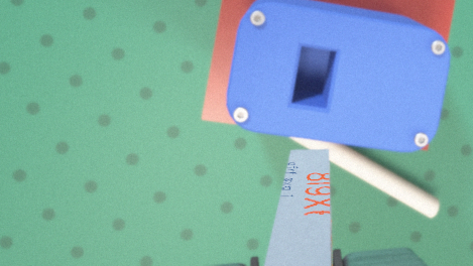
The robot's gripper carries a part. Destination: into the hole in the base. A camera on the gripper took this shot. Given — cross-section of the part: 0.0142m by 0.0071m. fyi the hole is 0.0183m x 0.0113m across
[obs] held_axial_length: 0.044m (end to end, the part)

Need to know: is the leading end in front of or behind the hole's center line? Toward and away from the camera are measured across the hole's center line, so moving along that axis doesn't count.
behind

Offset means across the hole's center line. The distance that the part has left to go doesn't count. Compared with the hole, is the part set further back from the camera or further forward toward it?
Further back

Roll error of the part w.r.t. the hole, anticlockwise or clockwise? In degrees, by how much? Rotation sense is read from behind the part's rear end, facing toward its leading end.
12 degrees anticlockwise

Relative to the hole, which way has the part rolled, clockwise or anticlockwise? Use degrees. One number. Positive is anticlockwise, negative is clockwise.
+12

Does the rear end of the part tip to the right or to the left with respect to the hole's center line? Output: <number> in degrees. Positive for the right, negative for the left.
-4

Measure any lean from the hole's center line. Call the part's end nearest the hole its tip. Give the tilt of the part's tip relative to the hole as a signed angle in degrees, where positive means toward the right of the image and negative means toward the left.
+4°

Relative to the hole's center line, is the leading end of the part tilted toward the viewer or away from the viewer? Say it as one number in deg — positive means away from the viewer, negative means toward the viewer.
+6

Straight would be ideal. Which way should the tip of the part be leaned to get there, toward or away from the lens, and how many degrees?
Toward the lens, 6°
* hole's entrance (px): (314, 78)
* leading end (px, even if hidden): (311, 186)
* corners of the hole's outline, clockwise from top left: (301, 46), (337, 52), (326, 109), (291, 104)
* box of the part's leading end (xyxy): [295, 151, 326, 220]
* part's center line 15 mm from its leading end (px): (308, 228)
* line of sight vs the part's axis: 23 degrees
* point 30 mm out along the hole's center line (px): (322, 111)
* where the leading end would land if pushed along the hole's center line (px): (301, 94)
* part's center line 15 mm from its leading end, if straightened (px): (317, 236)
